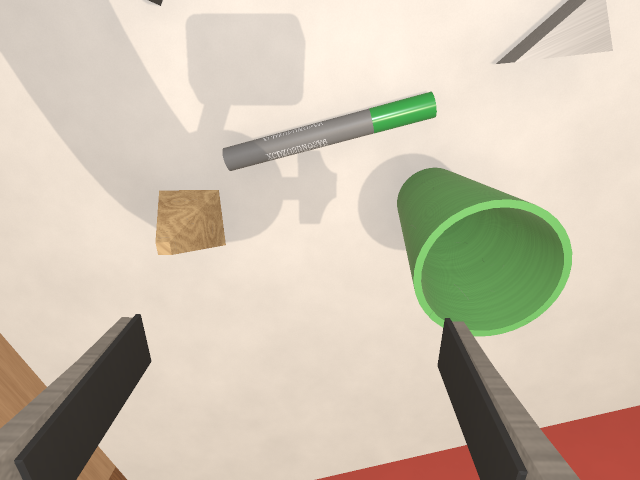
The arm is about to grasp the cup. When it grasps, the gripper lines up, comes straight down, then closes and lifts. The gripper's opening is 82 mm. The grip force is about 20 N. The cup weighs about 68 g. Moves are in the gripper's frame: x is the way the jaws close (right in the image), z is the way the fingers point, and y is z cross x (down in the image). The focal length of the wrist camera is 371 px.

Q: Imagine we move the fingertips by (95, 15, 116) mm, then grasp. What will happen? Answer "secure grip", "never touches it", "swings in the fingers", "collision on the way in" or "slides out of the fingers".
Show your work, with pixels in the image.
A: Open fingertips: (405, 233) and (549, 235)
Their height above the table: 61 mm
Way in: a finger hits the cup at (421, 288).
Answer: collision on the way in
